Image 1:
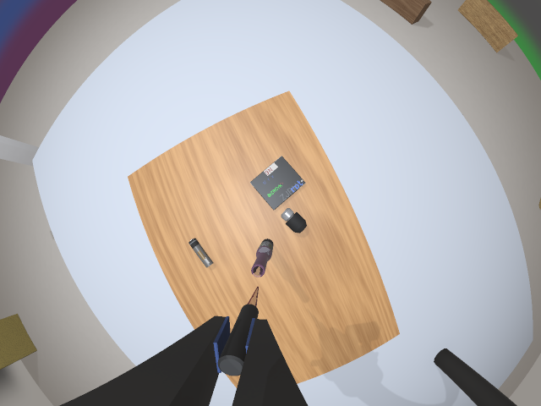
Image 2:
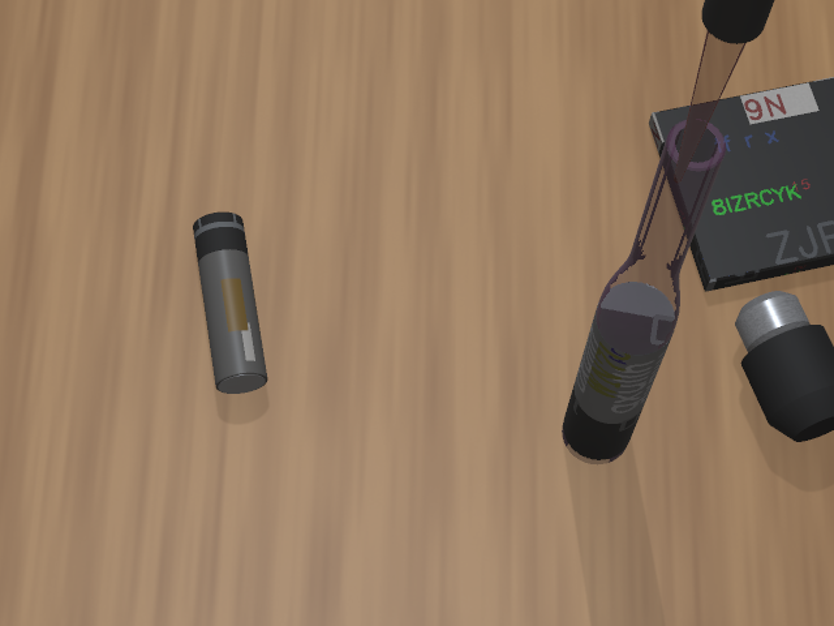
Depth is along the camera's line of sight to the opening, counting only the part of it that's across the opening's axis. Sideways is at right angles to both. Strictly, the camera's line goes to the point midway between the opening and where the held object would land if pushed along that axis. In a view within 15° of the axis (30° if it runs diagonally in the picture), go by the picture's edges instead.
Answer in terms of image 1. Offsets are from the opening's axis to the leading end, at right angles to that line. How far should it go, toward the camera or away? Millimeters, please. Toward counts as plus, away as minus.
+11.7 mm
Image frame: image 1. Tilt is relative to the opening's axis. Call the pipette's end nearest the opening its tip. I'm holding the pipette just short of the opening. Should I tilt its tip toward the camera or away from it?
Toward the camera.
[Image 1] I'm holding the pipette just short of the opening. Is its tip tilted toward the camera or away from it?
Away from the camera.
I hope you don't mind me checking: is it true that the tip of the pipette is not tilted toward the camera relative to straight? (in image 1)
Yes
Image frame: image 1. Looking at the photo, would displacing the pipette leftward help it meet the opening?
Yes
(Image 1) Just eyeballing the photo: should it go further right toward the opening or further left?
It should go further left.
